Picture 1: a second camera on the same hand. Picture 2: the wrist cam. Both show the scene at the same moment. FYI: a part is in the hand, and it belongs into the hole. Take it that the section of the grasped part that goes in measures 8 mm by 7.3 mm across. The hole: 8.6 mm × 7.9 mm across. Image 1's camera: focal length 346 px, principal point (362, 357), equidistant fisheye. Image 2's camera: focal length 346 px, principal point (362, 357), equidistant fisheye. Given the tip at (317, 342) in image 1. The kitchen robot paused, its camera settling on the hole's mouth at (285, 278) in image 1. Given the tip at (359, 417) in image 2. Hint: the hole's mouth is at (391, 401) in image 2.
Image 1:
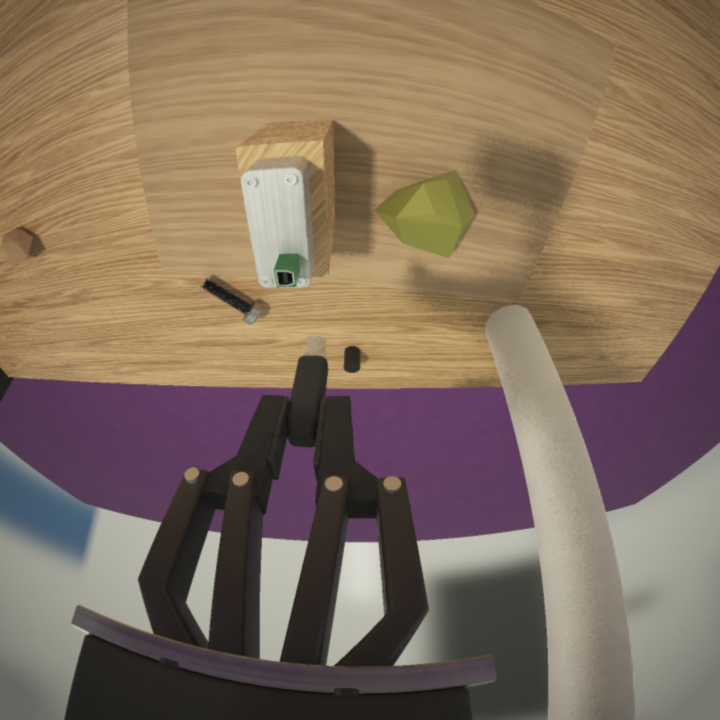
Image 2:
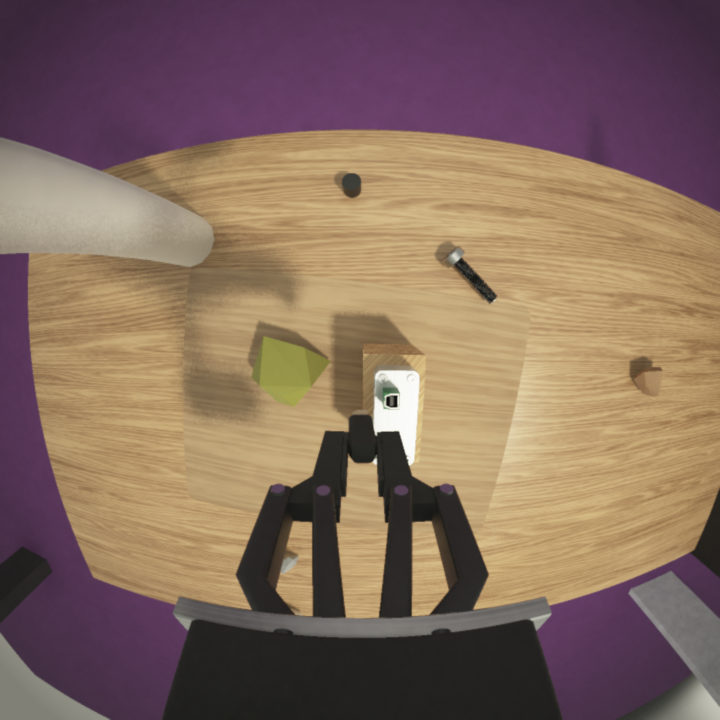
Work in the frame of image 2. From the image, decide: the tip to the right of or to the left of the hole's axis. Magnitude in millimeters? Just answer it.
19.4 mm left

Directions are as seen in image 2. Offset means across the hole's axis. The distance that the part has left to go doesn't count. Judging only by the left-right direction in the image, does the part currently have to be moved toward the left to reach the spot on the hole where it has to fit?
No

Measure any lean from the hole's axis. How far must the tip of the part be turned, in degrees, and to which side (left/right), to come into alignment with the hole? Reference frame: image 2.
2.2 degrees, right

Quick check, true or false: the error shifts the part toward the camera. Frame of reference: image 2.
True

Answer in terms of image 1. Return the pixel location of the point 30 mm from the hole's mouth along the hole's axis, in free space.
(274, 317)

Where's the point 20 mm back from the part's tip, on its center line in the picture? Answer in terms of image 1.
(311, 380)

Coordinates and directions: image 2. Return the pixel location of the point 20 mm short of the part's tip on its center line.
(361, 430)

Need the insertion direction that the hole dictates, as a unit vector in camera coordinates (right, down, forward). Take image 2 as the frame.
[0.00, -0.15, 0.99]

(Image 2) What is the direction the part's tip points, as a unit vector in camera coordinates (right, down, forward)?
[-0.04, -0.14, 0.99]

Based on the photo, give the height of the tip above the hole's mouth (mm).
41.9

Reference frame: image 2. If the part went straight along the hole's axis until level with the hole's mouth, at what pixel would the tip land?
(360, 396)

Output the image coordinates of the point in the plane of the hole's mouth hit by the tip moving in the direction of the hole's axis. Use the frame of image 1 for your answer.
(325, 282)

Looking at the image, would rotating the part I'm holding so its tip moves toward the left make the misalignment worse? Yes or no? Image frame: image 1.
No
